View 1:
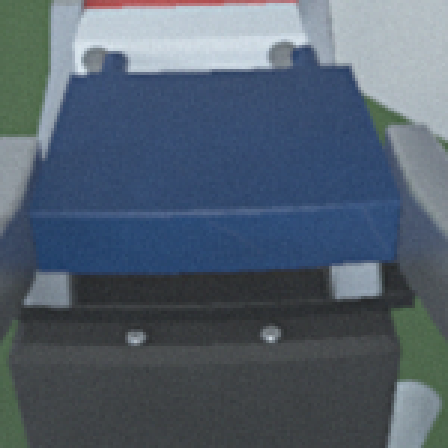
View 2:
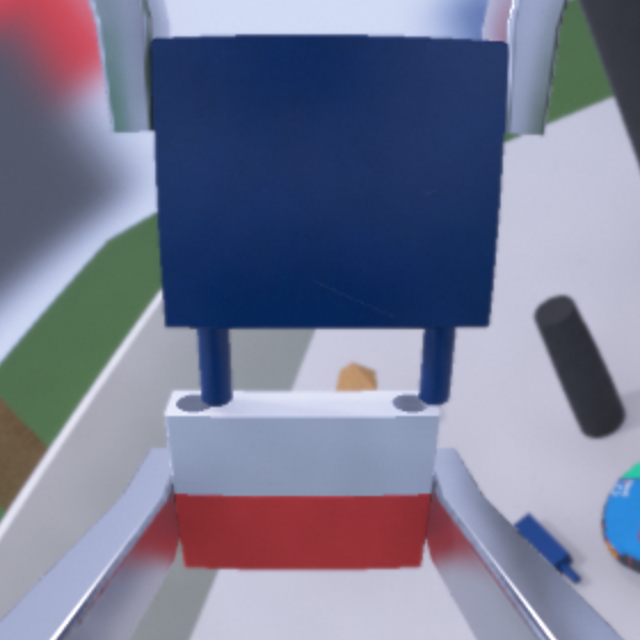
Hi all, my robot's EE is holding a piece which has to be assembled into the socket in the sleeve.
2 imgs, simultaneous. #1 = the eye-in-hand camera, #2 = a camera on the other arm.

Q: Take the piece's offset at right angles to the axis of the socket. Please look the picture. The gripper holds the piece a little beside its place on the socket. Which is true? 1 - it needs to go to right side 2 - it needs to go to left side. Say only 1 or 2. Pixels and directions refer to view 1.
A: 2
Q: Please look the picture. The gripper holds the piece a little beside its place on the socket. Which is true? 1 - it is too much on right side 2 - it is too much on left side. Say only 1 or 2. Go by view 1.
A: 1
